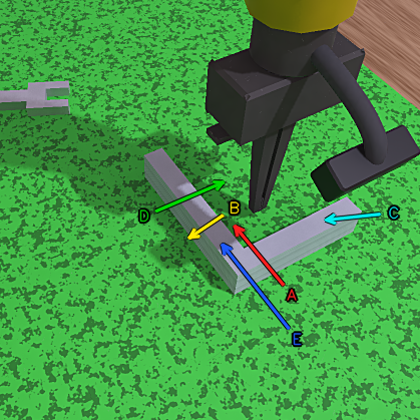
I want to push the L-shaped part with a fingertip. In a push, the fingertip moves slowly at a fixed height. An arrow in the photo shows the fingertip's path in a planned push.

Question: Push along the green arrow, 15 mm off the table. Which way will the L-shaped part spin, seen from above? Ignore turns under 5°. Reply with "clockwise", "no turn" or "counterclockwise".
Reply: clockwise
